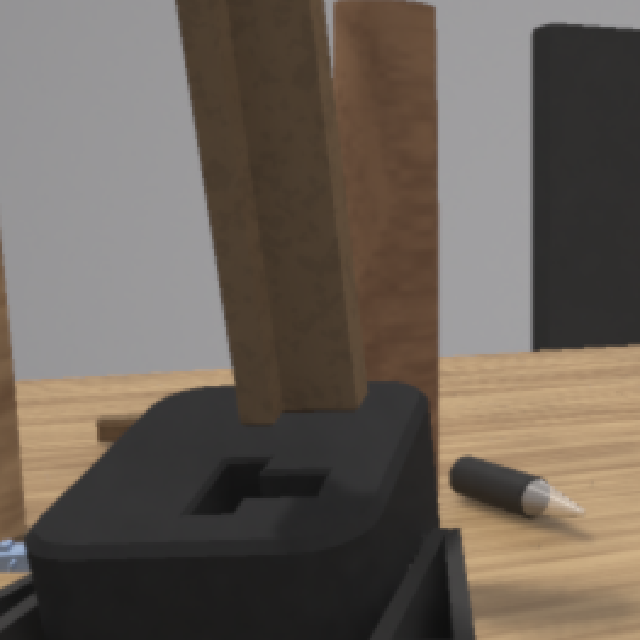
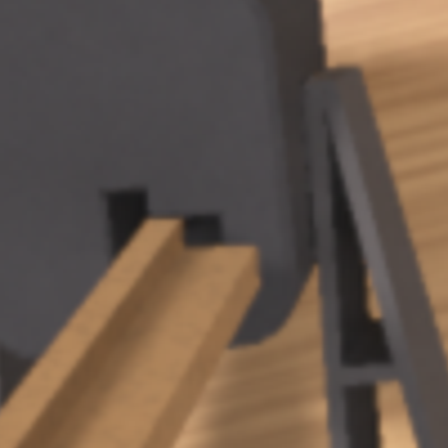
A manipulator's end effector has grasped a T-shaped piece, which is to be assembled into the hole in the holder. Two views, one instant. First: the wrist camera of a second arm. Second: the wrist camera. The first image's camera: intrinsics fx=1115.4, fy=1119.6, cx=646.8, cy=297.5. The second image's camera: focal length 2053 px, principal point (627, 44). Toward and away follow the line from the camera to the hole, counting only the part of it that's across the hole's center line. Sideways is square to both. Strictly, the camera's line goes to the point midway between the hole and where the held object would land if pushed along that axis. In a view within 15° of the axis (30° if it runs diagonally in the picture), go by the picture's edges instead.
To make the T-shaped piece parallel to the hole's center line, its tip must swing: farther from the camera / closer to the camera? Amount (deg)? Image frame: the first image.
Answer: 0.7 degrees closer
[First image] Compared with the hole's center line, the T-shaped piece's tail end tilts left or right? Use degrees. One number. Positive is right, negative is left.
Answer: -0.1
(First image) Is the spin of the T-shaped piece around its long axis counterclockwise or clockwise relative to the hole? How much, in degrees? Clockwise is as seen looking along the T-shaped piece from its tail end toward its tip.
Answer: 1.7 degrees clockwise
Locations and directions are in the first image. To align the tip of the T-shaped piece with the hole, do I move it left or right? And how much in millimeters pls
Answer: 5 mm left
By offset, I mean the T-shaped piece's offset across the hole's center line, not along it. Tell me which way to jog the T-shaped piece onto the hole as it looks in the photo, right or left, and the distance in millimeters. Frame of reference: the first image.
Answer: Left, 5 millimeters
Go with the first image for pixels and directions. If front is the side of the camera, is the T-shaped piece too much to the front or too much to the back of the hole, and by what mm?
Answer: Too much to the front, 2 mm.
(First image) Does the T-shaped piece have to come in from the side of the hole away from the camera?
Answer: No
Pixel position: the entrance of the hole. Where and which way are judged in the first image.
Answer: (264, 483)
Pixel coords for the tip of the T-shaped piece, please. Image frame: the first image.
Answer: (311, 405)
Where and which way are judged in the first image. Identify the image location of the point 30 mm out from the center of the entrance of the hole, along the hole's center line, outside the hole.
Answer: (215, 155)
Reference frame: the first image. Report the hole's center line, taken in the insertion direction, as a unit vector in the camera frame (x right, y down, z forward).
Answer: [0.03, 0.95, 0.31]
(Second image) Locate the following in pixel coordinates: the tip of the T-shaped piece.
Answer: (206, 266)
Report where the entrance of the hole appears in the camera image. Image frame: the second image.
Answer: (166, 243)
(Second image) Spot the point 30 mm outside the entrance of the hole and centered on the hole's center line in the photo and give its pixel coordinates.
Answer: (81, 355)
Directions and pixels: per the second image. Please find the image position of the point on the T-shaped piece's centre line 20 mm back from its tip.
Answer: (157, 345)
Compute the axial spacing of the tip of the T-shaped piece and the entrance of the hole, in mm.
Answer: 8
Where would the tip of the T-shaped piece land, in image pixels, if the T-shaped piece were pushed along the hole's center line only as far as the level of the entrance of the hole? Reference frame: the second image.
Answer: (222, 241)
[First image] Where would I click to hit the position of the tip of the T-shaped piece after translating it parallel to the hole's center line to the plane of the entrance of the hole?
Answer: (321, 482)
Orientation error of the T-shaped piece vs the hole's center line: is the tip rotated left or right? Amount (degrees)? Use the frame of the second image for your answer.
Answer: 0.2 degrees left
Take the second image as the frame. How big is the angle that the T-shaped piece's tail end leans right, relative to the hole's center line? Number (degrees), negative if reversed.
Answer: +0.2
